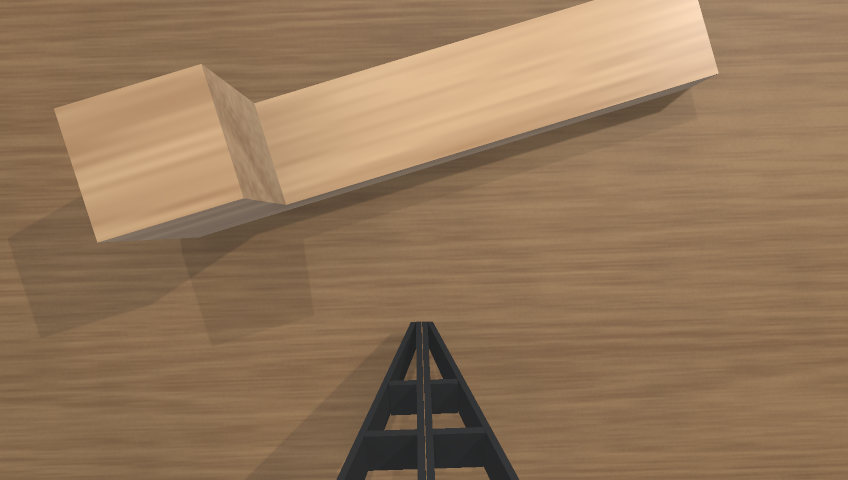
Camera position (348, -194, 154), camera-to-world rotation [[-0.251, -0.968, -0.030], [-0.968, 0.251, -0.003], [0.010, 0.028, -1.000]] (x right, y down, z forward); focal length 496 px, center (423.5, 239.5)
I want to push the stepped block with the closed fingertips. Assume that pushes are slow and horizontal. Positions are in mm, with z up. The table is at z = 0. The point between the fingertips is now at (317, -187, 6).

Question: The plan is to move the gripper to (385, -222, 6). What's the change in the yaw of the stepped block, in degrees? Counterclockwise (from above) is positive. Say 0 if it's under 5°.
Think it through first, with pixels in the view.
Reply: The push goes from (422, 334) to (478, 83).
In the view, it goes mostly up.
The center of mass is at (362, 126). Projected to the push's height, it's at (365, 132).
The push's line passes right of the center of mass.
Pushing up, right of the center of mass, turns it counterclockwise.
Answer: 18
